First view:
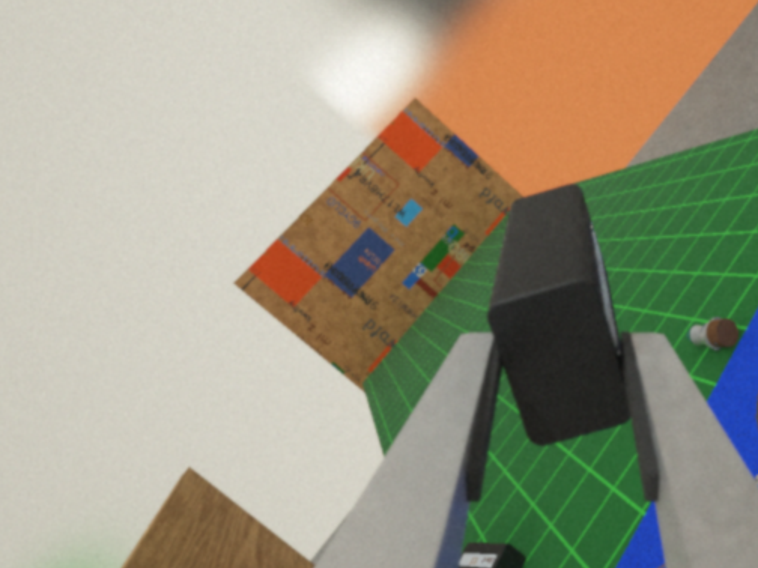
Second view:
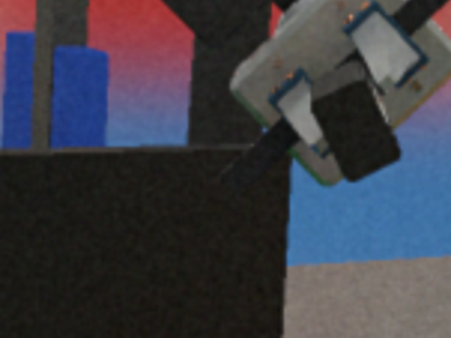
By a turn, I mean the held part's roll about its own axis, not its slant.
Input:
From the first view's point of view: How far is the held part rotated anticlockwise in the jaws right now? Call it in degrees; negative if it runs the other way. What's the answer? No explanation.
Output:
17

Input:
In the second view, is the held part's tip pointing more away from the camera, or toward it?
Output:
Toward
